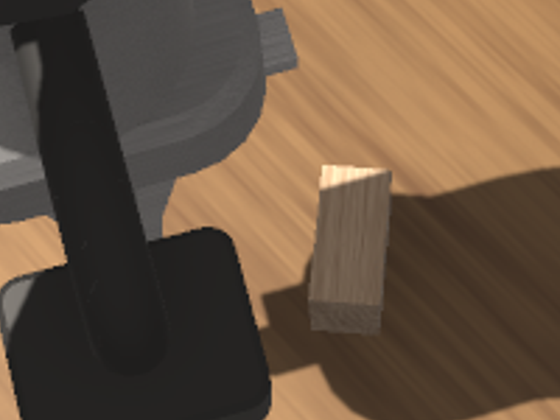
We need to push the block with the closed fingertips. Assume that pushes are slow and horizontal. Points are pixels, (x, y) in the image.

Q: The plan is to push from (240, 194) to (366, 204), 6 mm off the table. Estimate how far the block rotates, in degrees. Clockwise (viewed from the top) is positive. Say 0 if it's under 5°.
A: 50

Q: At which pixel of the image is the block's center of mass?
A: (351, 250)
